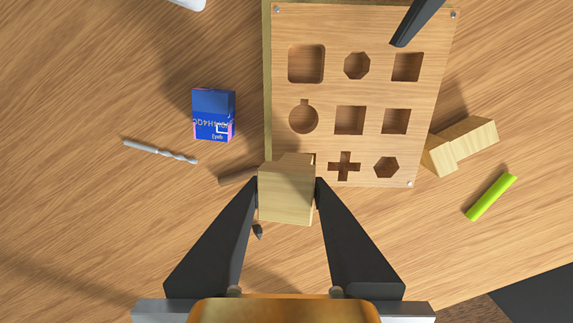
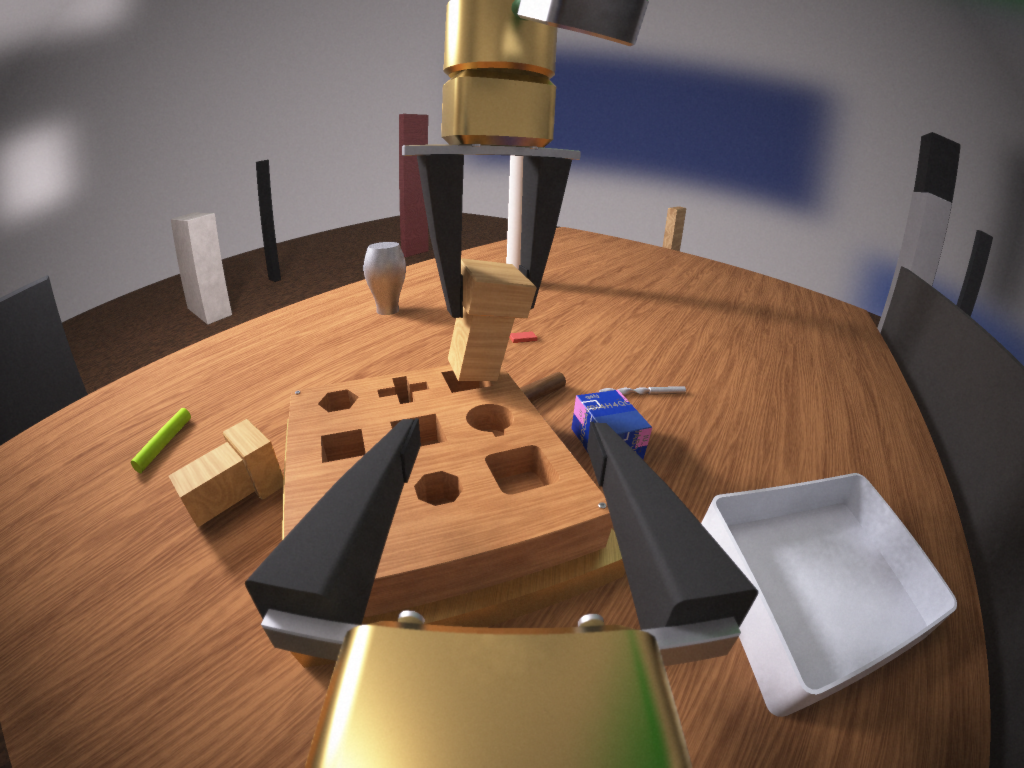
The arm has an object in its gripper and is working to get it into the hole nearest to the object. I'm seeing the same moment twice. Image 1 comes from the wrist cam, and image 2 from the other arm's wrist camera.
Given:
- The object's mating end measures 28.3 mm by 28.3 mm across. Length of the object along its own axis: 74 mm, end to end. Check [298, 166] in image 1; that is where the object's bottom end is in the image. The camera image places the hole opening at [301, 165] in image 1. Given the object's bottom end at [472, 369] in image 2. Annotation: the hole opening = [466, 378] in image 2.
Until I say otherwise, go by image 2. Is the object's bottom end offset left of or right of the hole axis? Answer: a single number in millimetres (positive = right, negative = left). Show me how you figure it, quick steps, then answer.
Tip at [472, 369], hole at [466, 378]
Gap along the axis ≈ 8.5 mm
Pushed straight in, it lands at [472, 380]
Its miss has a component of 5.7 px right
Scale that way ≈ 1.4 px/mm
Offset = 5.7 / 1.4 = 4.1 mm
So: 4.1
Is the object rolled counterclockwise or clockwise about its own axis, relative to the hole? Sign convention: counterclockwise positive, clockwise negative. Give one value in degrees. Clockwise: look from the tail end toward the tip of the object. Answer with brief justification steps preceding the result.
Across its tip, its midline runs from [452, 369] to [490, 369]
Matched to the hole, that would run from [452, 369] to [490, 369]
So it's rolled about 0°
So: 0
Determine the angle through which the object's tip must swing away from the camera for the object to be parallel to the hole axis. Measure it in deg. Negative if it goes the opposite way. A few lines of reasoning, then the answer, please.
If it were straight, the object would be seen about 61° from end-on
It's seen about 59° from end-on
Its tail end leans 61 - 59 = 2° towards the camera, so its tip points away from the camera
So: -2
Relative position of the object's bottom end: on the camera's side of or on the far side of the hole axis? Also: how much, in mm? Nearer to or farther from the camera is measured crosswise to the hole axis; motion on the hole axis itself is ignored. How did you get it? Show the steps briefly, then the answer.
Image 2: tip at [472, 369], hole at [466, 378]
Image 1: tip at [298, 166], hole at [301, 165]
Let g be the gap along the axis, d the offset away from image 2's camera, and s the offset to the right in image 2
s ≈ 4.0 mm
In image 2 it looks 6.4 mm out along the axis: 0.86 g + 0.5 d = 6.4
In image 1 it looks 0.2 mm out along the axis: 0.41 g + 0.82 d - 0.4 s = 0.2
Solving: g = 8.7 mm, d = -2.2 mm
So: 2.2 mm to the camera's side
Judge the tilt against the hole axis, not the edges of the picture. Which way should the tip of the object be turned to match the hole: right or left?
Right
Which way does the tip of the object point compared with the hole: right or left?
Left
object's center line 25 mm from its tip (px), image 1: [295, 174]
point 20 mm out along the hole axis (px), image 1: [302, 174]
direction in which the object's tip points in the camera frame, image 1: [0.17, -0.27, 0.95]
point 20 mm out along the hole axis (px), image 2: [466, 353]
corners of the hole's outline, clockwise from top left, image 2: [441, 372], [479, 366], [493, 385], [451, 392]
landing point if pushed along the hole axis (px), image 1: [298, 163]
